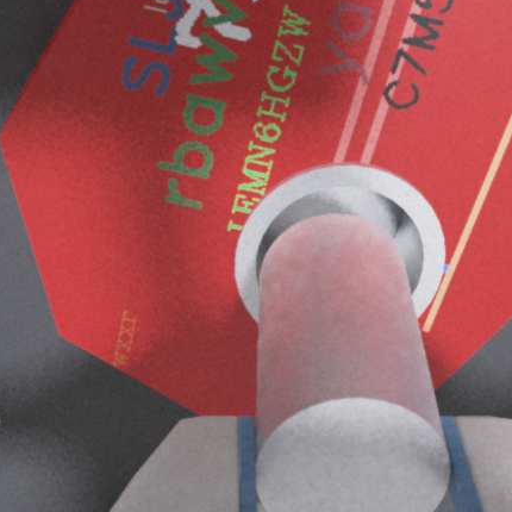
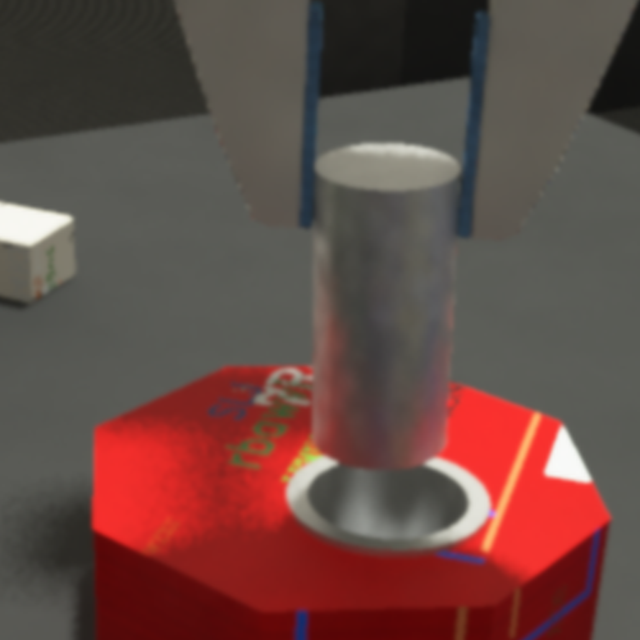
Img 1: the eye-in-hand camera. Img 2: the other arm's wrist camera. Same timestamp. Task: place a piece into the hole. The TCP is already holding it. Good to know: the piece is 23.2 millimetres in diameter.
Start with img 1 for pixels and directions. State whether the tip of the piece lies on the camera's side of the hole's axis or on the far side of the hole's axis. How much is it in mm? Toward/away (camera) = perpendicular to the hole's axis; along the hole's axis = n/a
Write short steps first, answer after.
Img 1: tip at [332, 281], hole at [339, 265]
Img 2: tip at [379, 438], hole at [388, 496]
Let g be the gap along the axis, d the offset away from img 1's camera, and s the offset to the right in img 1
s ≈ -1.6 mm
In img 1 it looks 2.1 mm out along the axis: 0.48 g + 0.88 d + 0.01 s = 2.1
In img 2 it looks 9.9 mm out along the axis: 0.87 g - 0.48 d + 0.12 s = 9.9
Solving: g = 9.9 mm, d = -3.0 mm
Answer: Camera's side, 3.0 mm
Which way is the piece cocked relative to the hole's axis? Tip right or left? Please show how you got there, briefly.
Tip at [332, 281]
30 mm back along its center line: [342, 388]
If it were straight, that would be at [350, 389]
The difference has a component of 7.9 px left
At about 7.48 px/mm, that's 7.9 / 7.48 = 1.1 mm
Its back end leans asin(1.1 / 30) = 2° that way, so its tip points right
Answer: Right
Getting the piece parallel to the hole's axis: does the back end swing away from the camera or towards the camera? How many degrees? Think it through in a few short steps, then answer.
Tip at [332, 281]
30 mm back along its center line: [342, 388]
If it were straight, that would be at [350, 389]
The difference has a component of 1.7 px towards the camera
At about 6.04 px/mm, that's 1.7 / 6.04 = 0.3 mm
Its back end leans asin(0.3 / 30) = 1° that way, so its tip points away from the camera
Answer: Away, 1 degree
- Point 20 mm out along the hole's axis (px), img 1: [351, 327]
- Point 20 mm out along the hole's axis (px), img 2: [396, 393]
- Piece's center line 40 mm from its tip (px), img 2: [385, 217]
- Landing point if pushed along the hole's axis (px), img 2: [375, 488]
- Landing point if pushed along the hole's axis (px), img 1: [327, 252]
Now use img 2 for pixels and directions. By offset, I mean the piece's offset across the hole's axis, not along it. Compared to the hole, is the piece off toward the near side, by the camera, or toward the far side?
Toward the far side, 2.5 mm.
